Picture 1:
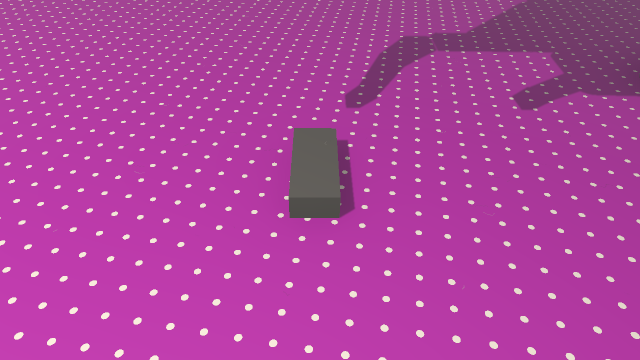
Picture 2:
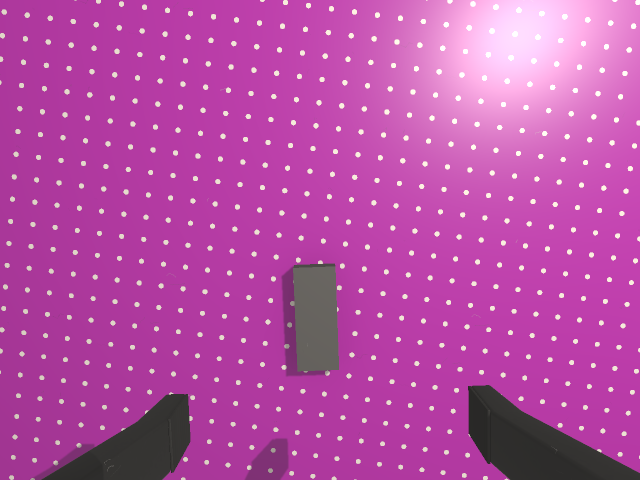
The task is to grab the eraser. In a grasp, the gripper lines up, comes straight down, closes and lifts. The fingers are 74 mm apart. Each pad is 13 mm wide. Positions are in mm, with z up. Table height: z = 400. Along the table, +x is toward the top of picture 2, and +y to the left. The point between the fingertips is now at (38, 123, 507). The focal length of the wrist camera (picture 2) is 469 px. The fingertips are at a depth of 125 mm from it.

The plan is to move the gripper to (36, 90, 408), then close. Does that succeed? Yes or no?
No

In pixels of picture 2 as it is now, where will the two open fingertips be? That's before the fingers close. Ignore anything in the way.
(316, 325) and (472, 320)

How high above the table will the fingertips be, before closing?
8 mm
